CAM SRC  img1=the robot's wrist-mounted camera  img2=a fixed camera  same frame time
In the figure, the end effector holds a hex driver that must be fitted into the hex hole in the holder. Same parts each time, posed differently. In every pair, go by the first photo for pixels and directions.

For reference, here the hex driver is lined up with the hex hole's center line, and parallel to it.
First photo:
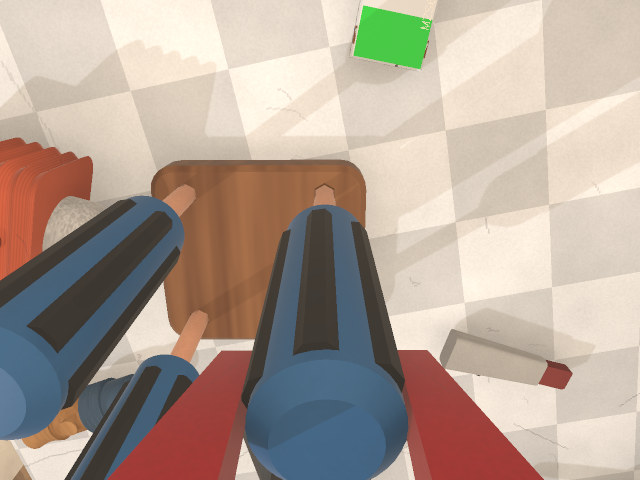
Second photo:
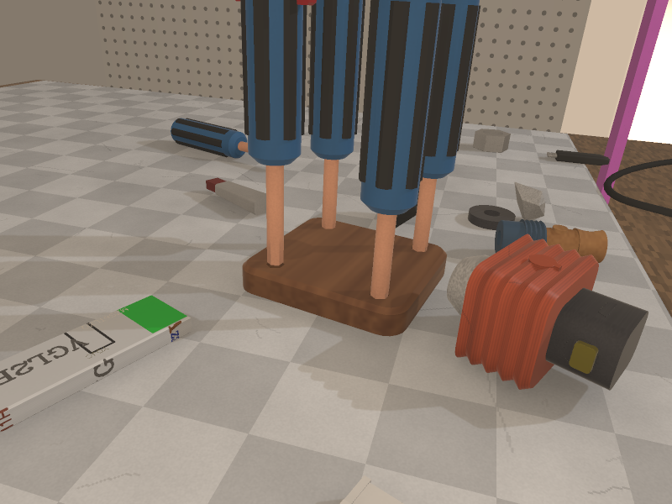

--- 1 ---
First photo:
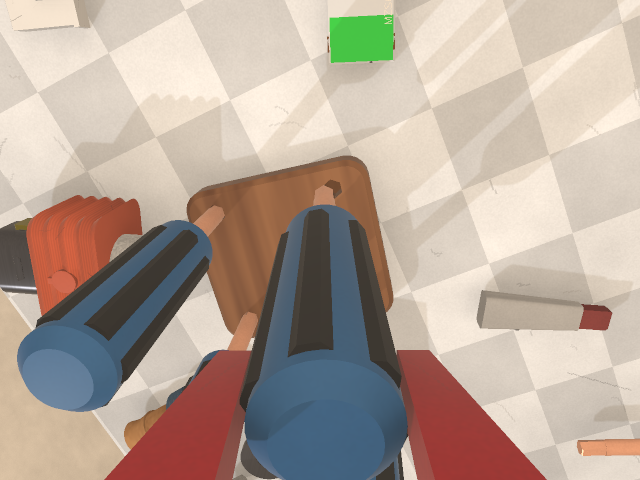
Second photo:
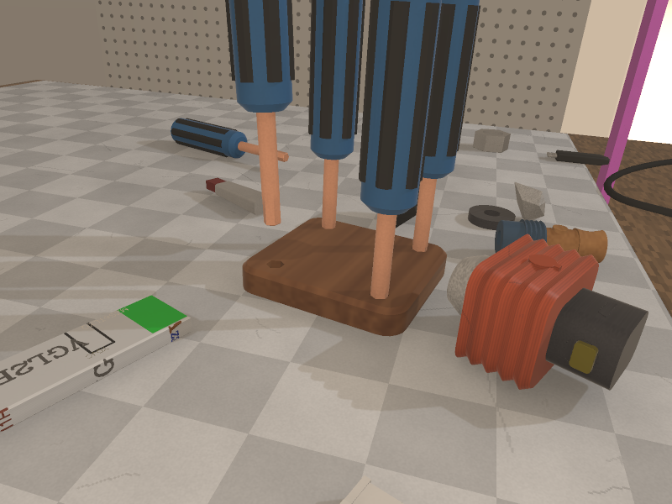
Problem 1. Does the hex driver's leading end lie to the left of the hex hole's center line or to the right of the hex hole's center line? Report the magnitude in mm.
1.7 mm left

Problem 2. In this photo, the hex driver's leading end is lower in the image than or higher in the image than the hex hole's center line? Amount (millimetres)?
3.0 mm higher

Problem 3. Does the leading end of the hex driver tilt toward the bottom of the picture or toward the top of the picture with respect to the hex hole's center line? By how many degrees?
0 degrees

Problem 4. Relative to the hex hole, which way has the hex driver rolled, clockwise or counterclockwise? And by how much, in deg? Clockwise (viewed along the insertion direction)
10 degrees clockwise
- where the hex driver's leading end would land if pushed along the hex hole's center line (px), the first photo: (327, 181)
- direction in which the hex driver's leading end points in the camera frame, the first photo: [0.00, -0.36, 0.93]

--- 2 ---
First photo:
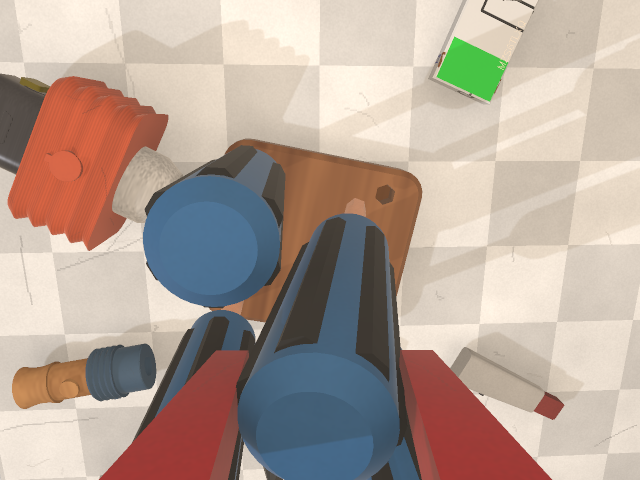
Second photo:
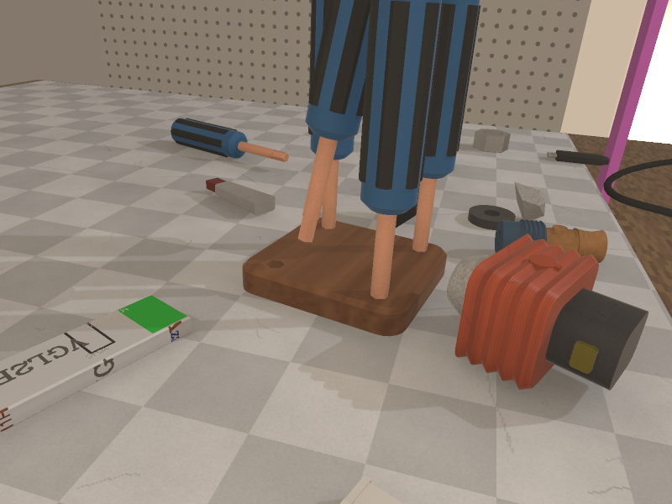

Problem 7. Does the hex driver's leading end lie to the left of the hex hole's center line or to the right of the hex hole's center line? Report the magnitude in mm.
11.8 mm left

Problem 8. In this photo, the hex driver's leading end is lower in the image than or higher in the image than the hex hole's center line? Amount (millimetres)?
2.2 mm lower

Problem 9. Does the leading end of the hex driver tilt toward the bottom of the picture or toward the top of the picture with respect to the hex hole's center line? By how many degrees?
3 degrees up

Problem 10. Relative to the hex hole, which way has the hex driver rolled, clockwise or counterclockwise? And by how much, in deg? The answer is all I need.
21 degrees counterclockwise
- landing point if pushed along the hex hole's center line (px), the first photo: (351, 201)
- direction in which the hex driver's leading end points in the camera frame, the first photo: [0.11, -0.32, 0.94]
